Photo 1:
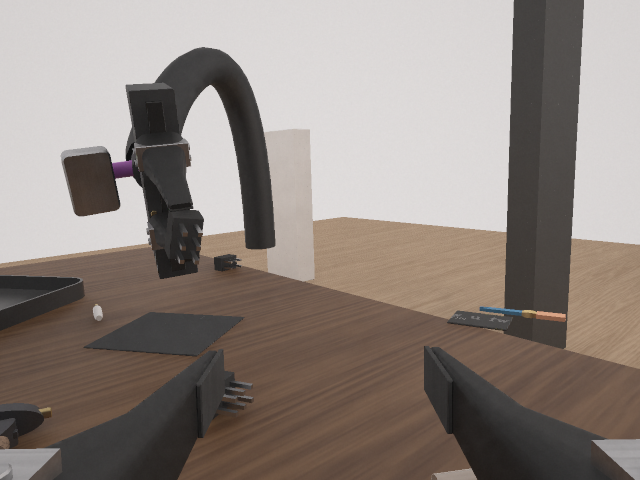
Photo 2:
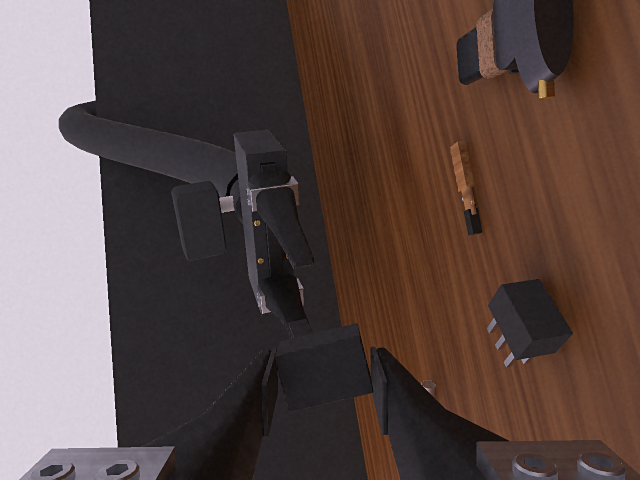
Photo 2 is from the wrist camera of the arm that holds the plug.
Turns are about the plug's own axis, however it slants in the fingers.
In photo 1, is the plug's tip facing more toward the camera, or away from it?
toward

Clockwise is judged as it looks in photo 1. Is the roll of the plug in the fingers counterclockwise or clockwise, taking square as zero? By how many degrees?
clockwise, 13°

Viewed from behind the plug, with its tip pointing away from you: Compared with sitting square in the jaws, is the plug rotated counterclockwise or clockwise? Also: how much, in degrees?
counterclockwise, 13°

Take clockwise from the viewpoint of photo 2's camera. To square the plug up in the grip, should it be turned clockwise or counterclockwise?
clockwise

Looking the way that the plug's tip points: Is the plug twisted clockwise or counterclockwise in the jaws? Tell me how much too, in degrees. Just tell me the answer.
counterclockwise, 13°
